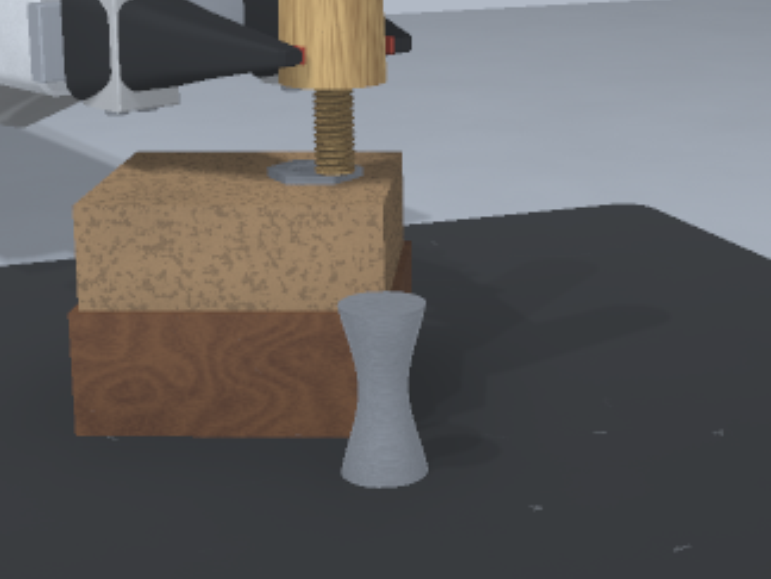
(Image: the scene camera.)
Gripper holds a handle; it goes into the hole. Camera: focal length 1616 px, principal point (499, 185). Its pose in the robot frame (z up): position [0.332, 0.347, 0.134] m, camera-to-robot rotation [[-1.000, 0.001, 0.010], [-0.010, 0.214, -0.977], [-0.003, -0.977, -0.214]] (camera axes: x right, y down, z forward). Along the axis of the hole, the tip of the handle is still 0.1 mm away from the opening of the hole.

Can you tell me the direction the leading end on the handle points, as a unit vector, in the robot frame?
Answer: [0.00, 0.00, -1.00]

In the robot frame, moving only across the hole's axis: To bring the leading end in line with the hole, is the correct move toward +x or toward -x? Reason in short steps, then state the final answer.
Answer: Move to the right ≈ -4.8 mm, along [-0.99, -0.12, 0.00]
Move away from the viewer ≈ 6.5 mm, along [0.12, -0.99, 0.00]
x: -4.8 × -0.99 + 6.5 × 0.12 = 5.5 mm
Answer: +x

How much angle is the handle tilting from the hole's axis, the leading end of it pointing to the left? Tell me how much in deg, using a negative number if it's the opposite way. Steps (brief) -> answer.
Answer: Leading end at (335, 171)
30 mm back along its center line: (332, 45)
If it were straight, that would be at (332, 45)
The difference has a component of 0.0 px to the left
At about 4.32 px/mm, that's 0.0 / 4.32 = 0.0 mm
Its top leans asin(0.0 / 30) = 0° that way
Answer: 0

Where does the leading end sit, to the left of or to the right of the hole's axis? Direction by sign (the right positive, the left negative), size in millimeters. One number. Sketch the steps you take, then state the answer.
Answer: Leading end at (335, 171), hole at (314, 167)
Gap along the axis ≈ 0.1 mm
Pushed straight in, it lands at (335, 172)
Its miss has a component of 20.2 px to the right
Scale that way ≈ 4.22 px/mm
Offset = 20.2 / 4.22 = 4.8 mm
Answer: +4.8
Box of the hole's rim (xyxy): [291, 162, 338, 172]
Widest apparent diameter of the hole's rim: 47 px
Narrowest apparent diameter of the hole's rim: 9 px
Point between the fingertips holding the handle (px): (349, 50)
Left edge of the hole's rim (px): (291, 167)
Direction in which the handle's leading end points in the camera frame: [0.00, 0.98, 0.21]
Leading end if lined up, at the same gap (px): (314, 166)
